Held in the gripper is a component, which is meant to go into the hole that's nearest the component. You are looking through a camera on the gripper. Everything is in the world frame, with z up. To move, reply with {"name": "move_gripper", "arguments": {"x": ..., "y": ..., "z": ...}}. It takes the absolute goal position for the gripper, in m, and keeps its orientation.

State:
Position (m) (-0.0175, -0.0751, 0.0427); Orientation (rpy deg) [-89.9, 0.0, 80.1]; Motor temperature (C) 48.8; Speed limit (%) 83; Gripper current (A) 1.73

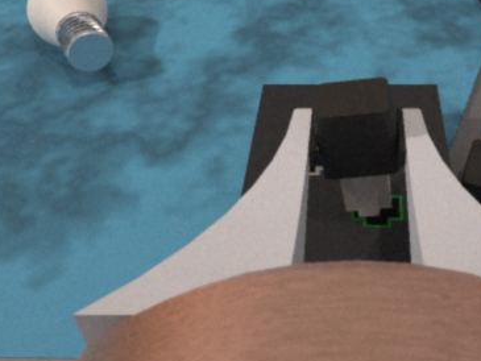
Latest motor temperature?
48.8 C

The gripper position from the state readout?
(-0.0175, -0.0751, 0.0427)

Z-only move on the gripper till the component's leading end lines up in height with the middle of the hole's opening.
{"name": "move_gripper", "arguments": {"x": -0.0175, "y": -0.0751, "z": 0.0400}}

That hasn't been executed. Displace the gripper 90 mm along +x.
{"name": "move_gripper", "arguments": {"x": 0.0725, "y": -0.0751, "z": 0.0427}}
